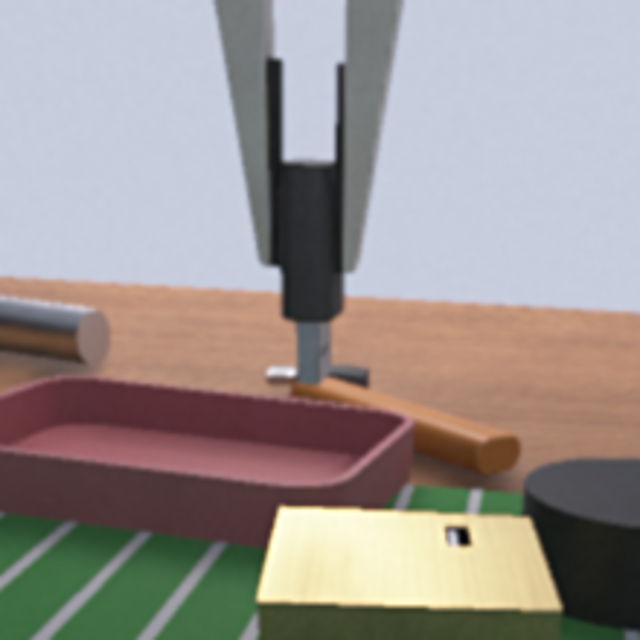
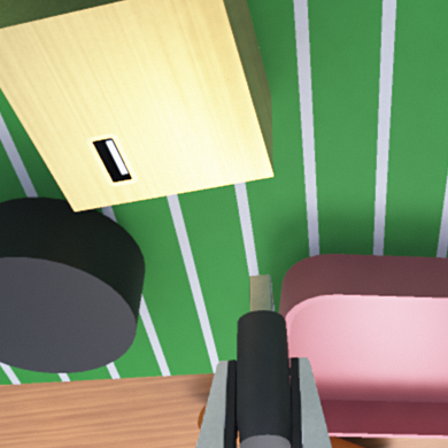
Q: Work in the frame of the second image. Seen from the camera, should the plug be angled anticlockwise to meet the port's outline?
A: Yes
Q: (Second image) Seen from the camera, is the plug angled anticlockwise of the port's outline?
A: No
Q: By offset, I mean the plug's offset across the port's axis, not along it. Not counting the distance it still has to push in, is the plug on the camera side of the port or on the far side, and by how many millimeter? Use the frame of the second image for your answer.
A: On the far side, 14 mm.
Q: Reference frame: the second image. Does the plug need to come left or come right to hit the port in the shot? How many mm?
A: Left, 36 mm
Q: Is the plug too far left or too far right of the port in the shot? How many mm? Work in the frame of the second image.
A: Right, 36 mm
